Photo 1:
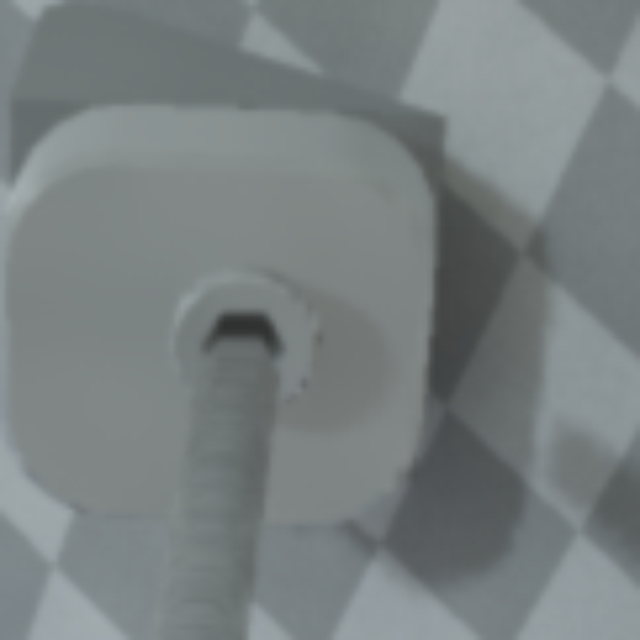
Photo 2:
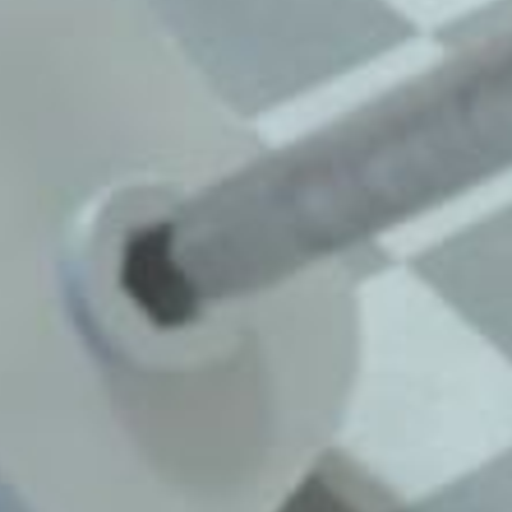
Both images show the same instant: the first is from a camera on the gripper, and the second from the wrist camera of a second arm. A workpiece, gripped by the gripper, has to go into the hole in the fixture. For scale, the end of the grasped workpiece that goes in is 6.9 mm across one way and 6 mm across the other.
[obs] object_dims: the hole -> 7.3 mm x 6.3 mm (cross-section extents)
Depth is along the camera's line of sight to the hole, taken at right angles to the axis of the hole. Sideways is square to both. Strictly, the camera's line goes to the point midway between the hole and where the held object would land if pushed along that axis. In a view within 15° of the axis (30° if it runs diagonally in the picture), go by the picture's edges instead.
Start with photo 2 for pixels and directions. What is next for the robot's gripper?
It's lined up and straight, so push it straight in.
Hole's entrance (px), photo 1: (243, 348)
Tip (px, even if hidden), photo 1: (239, 370)
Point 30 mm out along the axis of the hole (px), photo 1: (218, 511)
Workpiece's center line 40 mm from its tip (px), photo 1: (204, 604)
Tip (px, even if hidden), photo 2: (210, 252)
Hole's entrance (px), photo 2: (167, 274)
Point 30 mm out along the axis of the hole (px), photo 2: (504, 99)
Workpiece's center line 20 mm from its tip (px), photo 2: (432, 136)
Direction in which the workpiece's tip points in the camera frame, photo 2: [-0.55, 0.29, 0.78]
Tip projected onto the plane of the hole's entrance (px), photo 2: (166, 274)
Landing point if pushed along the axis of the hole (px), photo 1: (243, 349)
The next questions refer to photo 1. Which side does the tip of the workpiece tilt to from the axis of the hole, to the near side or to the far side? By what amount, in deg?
0°
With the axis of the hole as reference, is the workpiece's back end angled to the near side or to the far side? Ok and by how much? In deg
0°
